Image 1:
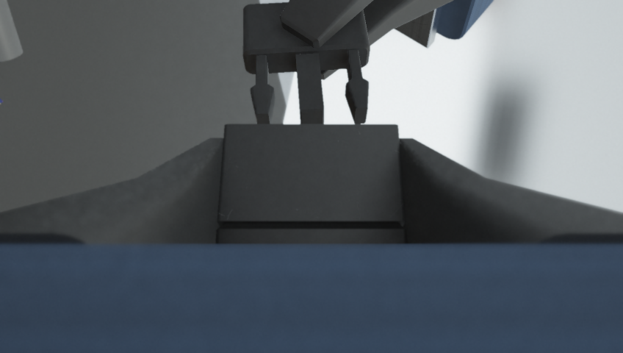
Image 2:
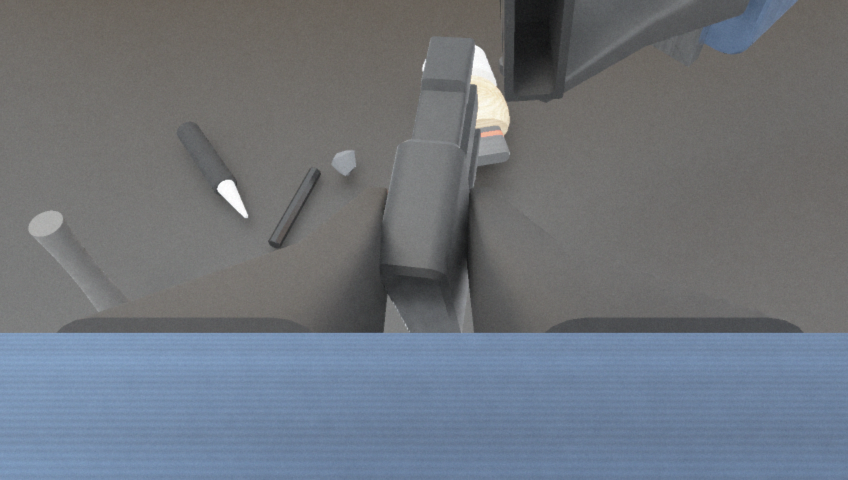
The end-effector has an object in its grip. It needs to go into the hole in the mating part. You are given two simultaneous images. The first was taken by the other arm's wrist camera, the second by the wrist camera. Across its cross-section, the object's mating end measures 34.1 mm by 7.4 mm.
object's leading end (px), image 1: (312, 118)
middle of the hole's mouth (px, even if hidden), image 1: (311, 136)
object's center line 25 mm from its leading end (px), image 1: (306, 53)
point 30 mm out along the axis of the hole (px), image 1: (311, 33)
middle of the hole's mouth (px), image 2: (537, 35)
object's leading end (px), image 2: (458, 92)
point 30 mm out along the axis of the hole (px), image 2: (548, 164)
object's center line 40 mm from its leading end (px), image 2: (425, 295)
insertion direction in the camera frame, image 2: [0.02, -0.89, 0.45]
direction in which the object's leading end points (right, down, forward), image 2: [0.16, -0.92, 0.36]
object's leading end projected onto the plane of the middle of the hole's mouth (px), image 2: (458, 39)
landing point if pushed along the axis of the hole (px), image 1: (312, 162)

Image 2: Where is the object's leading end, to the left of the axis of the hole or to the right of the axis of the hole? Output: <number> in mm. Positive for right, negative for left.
-15

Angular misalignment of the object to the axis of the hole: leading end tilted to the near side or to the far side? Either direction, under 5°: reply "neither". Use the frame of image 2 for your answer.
neither

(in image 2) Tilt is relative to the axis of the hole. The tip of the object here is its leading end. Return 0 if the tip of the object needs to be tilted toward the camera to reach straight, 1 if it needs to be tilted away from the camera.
1

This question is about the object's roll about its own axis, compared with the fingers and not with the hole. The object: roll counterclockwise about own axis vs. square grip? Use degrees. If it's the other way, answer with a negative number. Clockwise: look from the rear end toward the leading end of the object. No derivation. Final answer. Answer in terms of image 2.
6

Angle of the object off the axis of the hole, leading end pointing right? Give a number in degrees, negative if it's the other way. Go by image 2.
9

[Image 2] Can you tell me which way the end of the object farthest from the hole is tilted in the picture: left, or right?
Left
